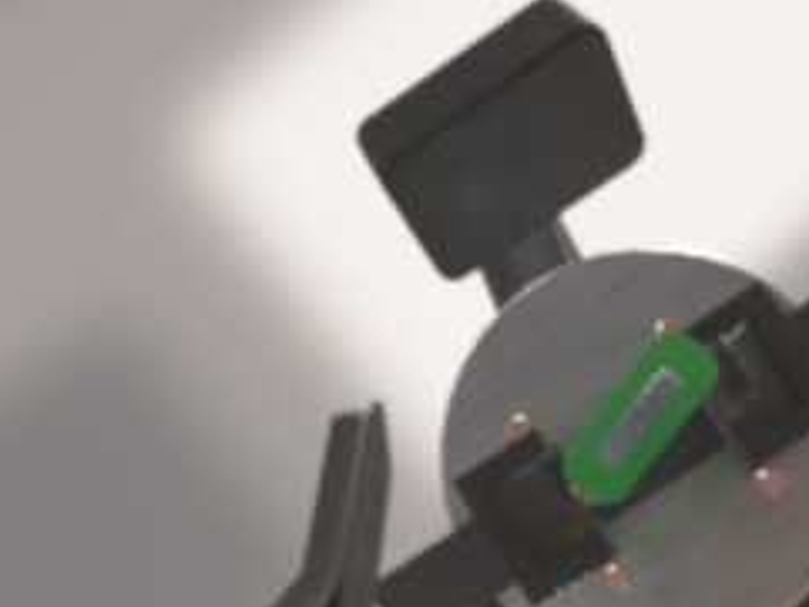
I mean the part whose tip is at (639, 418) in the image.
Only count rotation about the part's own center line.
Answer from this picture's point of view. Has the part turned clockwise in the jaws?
No
